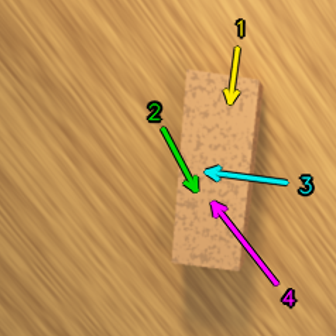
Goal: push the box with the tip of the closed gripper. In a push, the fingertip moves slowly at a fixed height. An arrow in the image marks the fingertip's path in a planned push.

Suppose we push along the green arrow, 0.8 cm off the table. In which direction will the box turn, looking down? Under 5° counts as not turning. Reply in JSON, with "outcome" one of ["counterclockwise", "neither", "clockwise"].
{"outcome": "counterclockwise"}
